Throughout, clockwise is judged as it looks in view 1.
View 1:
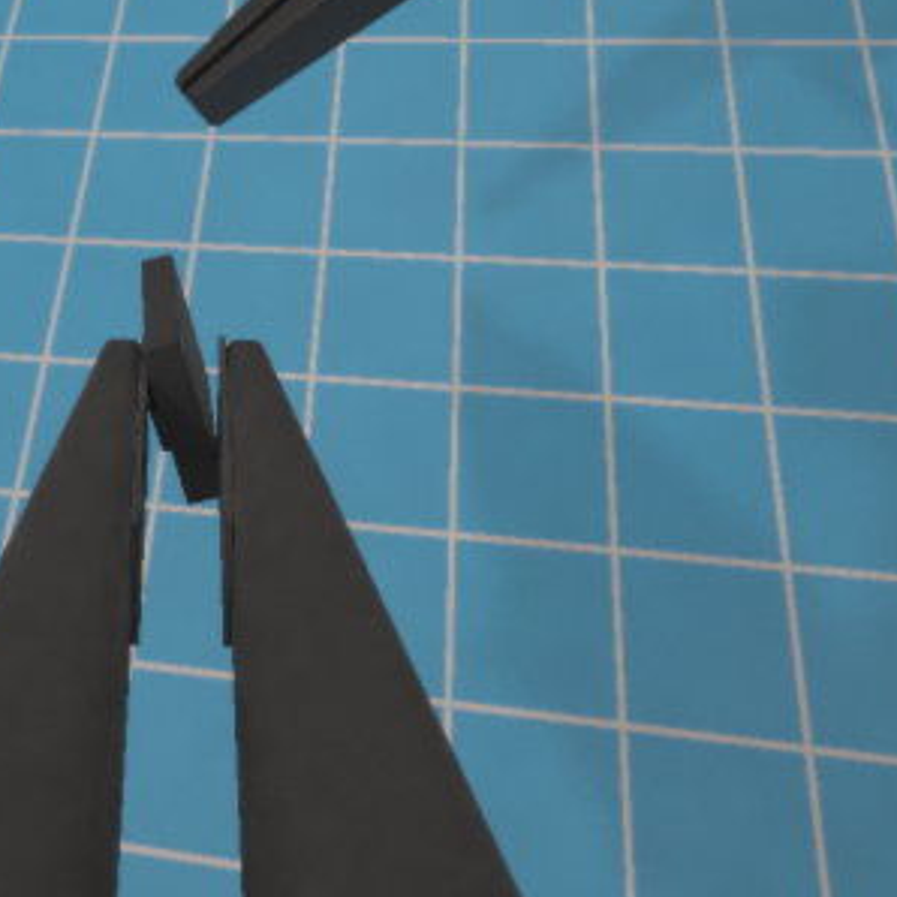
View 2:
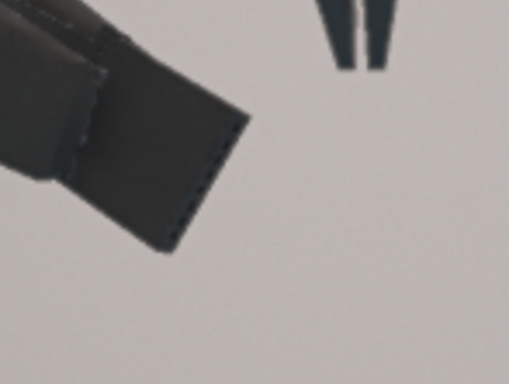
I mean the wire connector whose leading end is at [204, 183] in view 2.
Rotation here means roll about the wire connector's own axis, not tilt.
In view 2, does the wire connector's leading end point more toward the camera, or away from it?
toward

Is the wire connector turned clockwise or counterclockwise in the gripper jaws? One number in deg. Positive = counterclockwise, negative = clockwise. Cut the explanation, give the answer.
+15
